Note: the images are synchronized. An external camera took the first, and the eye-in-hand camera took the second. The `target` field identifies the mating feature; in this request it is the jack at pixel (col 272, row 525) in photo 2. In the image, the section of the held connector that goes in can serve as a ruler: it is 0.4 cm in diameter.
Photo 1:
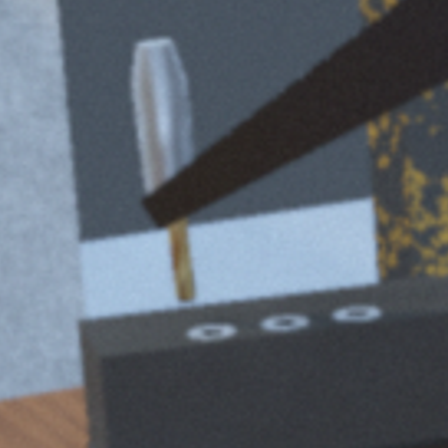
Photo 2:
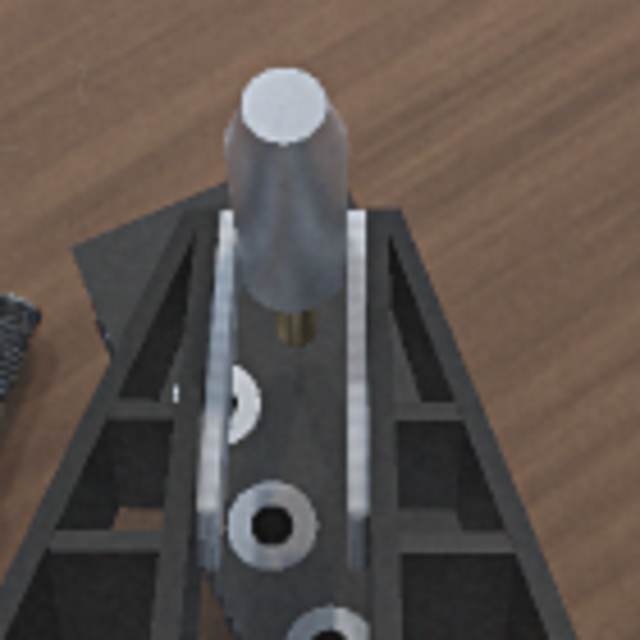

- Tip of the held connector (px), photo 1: (186, 301)
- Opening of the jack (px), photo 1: (284, 323)
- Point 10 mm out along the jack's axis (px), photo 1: (281, 270)
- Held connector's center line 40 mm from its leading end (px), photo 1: (160, 90)
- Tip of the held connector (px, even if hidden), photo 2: (297, 331)
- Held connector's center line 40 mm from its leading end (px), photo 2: (286, 156)
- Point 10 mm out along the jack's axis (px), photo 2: (268, 504)
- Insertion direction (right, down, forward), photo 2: [-0.01, 0.33, 0.94]
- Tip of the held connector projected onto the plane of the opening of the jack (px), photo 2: (298, 343)
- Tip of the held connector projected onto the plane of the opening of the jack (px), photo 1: (188, 321)
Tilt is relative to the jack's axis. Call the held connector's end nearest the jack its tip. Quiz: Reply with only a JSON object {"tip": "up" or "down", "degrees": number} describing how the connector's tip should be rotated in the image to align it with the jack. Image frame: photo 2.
{"tip": "up", "degrees": 2}
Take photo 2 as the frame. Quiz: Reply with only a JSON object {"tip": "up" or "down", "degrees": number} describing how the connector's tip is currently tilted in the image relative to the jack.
{"tip": "down", "degrees": 2}
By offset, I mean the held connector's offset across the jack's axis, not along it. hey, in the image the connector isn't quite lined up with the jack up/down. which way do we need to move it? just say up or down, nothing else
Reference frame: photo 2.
down
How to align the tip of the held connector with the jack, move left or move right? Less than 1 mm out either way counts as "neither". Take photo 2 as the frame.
Left
